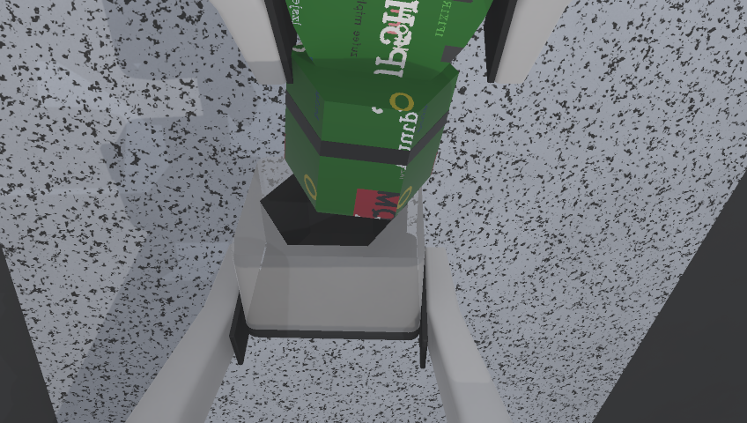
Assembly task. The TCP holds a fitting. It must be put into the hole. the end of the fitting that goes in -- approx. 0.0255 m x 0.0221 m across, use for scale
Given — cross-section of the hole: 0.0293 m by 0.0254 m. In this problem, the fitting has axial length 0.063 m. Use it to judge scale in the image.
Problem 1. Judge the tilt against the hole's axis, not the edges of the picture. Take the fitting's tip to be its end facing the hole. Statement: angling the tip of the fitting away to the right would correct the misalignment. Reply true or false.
true
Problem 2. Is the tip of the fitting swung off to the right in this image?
No.
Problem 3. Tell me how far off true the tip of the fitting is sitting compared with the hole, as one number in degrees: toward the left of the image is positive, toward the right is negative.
7°
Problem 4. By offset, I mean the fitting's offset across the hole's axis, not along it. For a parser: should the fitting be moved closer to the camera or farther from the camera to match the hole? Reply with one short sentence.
It should be moved farther from the camera.
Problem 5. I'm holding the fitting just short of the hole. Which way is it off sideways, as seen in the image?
Right.
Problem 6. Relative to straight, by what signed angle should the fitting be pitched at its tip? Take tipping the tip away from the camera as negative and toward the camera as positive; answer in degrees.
+8°
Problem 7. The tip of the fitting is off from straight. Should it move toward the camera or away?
toward
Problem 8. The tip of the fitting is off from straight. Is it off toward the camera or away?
away
